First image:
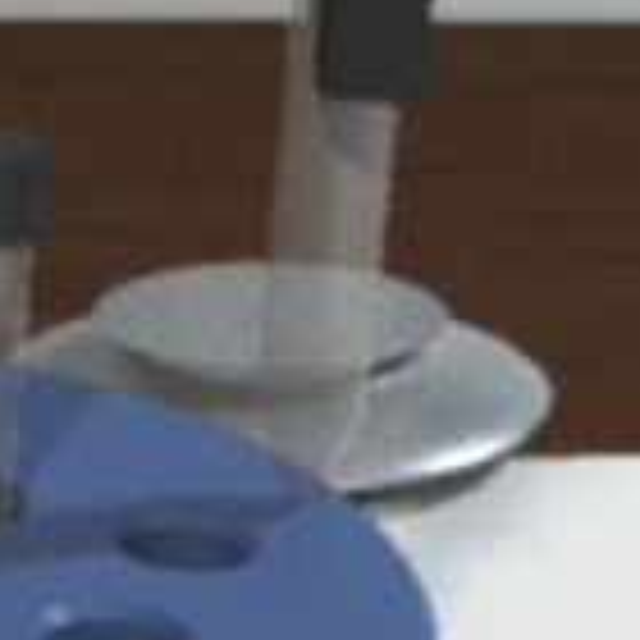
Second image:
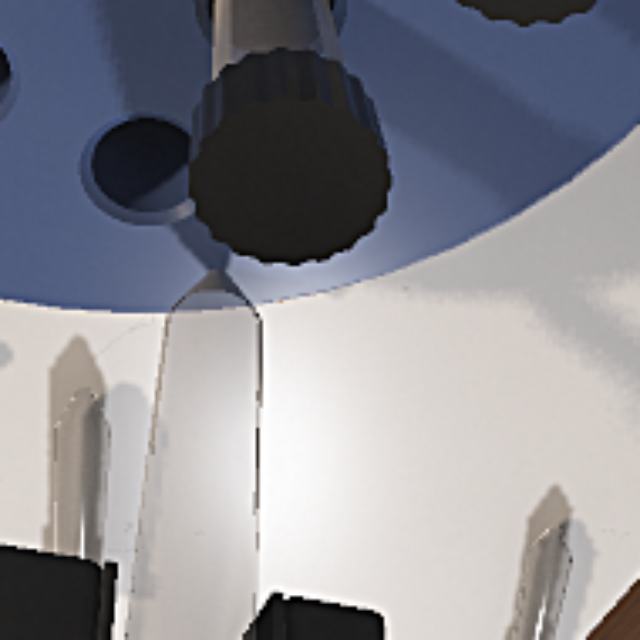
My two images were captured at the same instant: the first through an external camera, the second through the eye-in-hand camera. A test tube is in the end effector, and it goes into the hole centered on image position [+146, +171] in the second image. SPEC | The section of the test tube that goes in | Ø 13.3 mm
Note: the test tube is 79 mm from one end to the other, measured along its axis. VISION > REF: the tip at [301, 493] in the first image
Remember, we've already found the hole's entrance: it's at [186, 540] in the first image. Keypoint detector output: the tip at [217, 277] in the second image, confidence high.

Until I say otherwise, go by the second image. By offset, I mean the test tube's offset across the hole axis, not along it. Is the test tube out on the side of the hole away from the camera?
Yes
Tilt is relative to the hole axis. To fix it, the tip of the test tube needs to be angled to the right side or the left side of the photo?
It needs to be angled to the left side.
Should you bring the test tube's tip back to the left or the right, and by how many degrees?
The left, 2.0°
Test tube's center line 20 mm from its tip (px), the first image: [316, 339]
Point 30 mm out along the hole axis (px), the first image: [208, 296]
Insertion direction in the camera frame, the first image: [-0.10, 0.97, 0.21]
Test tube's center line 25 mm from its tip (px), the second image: [208, 395]
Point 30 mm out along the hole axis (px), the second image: [129, 308]
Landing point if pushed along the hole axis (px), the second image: [217, 272]
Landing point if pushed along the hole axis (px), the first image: [300, 503]
